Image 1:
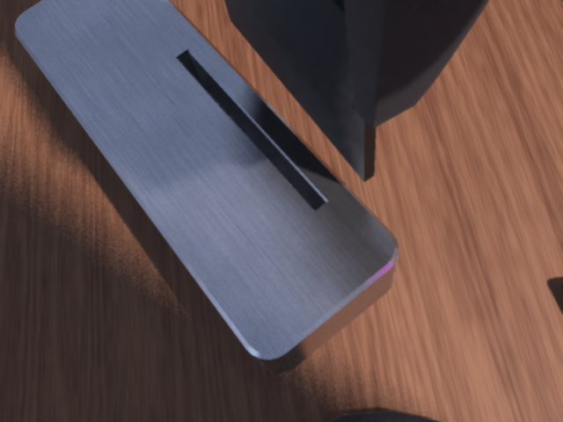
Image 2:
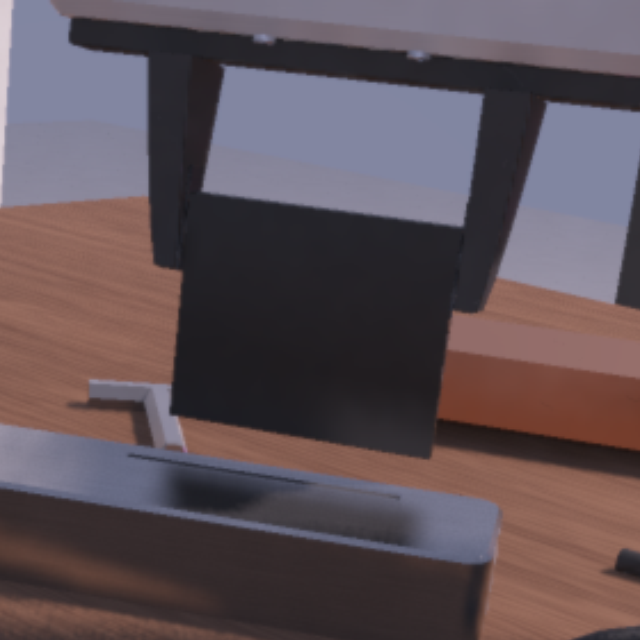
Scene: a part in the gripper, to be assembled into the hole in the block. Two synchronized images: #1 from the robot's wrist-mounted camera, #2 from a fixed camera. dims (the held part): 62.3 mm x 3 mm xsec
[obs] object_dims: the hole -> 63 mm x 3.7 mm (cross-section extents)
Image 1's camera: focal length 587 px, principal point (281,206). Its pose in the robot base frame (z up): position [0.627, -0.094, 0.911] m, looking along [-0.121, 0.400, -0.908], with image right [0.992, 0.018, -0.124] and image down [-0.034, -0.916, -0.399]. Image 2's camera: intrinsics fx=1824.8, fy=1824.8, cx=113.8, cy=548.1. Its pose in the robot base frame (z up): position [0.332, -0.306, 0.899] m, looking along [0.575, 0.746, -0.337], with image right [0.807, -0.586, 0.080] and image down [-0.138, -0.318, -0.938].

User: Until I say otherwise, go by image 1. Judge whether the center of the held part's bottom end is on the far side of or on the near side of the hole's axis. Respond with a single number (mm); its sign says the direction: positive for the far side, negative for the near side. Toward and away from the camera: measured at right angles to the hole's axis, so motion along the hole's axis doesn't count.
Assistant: 1.2
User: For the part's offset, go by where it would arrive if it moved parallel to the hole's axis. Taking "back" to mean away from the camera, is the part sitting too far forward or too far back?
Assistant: too far back
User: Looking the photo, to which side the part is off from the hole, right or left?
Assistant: Right
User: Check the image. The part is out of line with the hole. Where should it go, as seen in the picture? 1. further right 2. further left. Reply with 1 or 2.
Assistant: 2
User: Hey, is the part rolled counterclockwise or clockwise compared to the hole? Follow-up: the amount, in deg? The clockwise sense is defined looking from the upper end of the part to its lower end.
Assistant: 4° clockwise
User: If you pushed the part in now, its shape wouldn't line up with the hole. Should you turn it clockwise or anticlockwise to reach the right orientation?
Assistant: Turn it anticlockwise.
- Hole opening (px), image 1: (246,123)
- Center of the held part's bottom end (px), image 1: (296,92)
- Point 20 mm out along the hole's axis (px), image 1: (231,79)
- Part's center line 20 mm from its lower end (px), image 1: (287,42)
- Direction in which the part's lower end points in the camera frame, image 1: [0.13, 0.40, 0.91]
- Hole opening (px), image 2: (261,474)
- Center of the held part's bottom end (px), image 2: (297,435)
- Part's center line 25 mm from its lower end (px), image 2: (310,330)
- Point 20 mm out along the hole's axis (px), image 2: (270,389)
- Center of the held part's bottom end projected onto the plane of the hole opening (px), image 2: (294,461)
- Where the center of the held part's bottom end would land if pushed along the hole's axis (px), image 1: (299,106)
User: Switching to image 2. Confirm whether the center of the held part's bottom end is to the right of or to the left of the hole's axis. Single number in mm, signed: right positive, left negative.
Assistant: 7.3
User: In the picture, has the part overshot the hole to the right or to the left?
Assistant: It has overshot to the right.
